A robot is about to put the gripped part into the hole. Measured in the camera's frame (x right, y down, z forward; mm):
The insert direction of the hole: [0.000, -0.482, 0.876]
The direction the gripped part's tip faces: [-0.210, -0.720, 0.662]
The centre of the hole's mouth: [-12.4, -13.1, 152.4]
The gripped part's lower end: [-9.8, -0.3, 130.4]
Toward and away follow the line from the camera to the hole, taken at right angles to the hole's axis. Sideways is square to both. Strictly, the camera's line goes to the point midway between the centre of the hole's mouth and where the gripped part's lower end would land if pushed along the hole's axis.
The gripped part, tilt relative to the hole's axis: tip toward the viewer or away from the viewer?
Toward
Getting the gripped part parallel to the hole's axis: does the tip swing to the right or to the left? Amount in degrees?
Right, 15°
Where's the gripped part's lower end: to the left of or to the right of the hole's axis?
Right
